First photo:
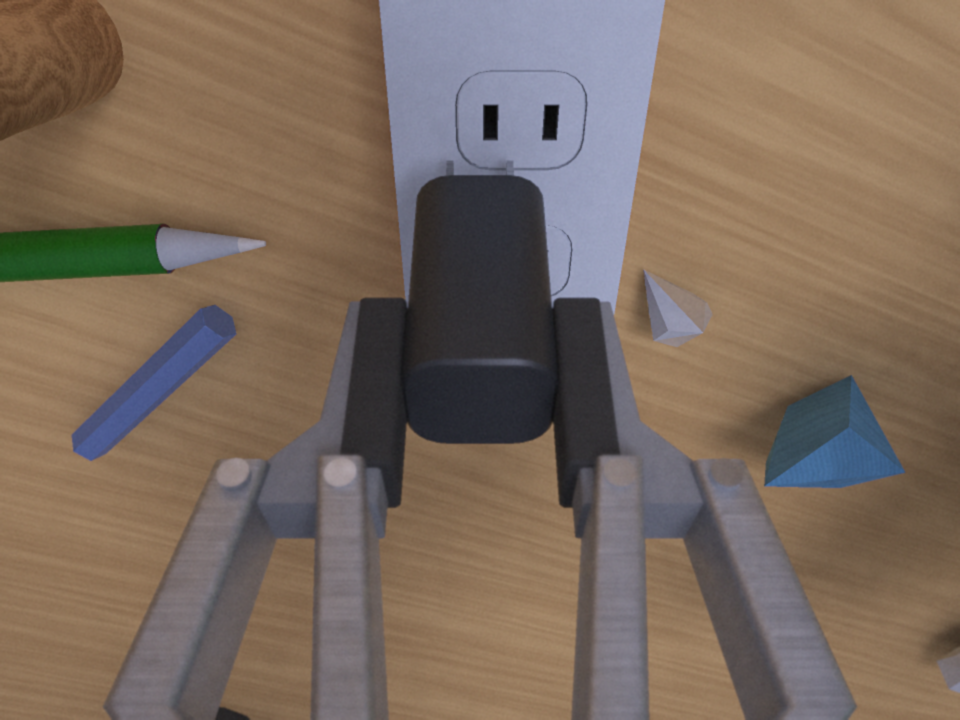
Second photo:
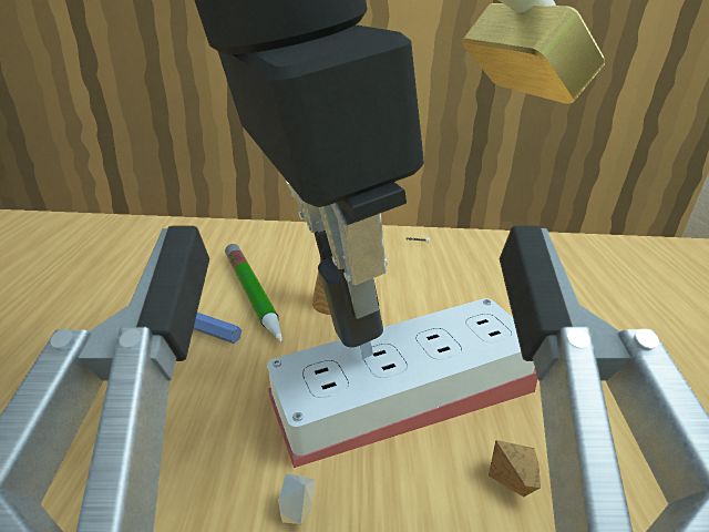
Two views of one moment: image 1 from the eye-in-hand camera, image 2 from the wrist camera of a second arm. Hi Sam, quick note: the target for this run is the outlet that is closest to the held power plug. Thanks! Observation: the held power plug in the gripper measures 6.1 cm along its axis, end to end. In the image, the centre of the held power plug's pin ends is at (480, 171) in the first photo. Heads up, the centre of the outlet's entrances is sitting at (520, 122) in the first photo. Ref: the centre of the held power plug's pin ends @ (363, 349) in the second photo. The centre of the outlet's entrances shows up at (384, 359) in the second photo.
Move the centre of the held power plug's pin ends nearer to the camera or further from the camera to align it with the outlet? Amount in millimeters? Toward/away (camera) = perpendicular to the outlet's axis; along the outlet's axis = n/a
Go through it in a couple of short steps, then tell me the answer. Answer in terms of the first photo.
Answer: The first photo: tip at (480, 171), outlet at (520, 122)
The second photo: tip at (363, 349), outlet at (384, 359)
Let g be the gap along the axis, d the offset away from the first photo's camera, and s the offset to the right in the first photo
s ≈ -9.1 mm
In the first photo it looks 8.9 mm out along the axis: 0.43 g + 0.9 d + 0.06 s = 8.9
In the second photo it looks 5.6 mm out along the axis: 0.74 g - 0.32 d - 0.59 s = 5.6
Solving: g = 4.0 mm, d = 8.6 mm
So: Nearer, 8.6 mm

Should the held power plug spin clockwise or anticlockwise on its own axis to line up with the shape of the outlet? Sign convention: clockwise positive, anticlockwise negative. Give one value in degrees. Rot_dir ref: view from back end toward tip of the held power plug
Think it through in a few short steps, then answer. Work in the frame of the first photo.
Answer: Across its tip, its midline runs from (447, 171) to (512, 171)
Matched to the outlet, that would run from (447, 171) to (512, 171)
So it's rolled about 0°
So: 0

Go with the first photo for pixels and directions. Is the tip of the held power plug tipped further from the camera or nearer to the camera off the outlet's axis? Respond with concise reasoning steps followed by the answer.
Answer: If it were straight, the held power plug would be seen about 29° from end-on
It's seen about 38° from end-on
Its back end leans 38 - 29 = 9° further from the camera, so its tip points nearer to the camera
So: Nearer

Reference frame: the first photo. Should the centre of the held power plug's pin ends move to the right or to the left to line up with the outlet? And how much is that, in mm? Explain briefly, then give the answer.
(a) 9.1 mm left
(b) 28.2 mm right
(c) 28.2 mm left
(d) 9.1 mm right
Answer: Tip at (480, 171), outlet at (520, 122)
Gap along the axis ≈ 4.1 mm
Pushed straight in, it lands at (480, 162)
Its miss has a component of 42.2 px to the left
Scale that way ≈ 4.63 px/mm
Offset = 42.2 / 4.63 = 9.1 mm
So: d
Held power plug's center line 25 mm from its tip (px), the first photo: (480, 252)
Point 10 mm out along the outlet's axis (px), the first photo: (522, 145)
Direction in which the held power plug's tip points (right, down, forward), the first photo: [0.00, -0.80, 0.61]
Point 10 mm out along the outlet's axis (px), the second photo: (384, 346)
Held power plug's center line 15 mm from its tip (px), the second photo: (359, 331)
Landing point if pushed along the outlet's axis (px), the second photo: (363, 355)

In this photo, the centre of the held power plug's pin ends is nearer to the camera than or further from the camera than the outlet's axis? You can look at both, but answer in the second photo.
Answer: Further

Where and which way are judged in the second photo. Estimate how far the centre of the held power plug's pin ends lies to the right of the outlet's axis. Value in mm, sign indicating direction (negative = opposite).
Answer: -11.8

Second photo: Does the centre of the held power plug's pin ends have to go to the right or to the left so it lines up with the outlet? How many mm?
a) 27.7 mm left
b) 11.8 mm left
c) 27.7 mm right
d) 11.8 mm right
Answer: d
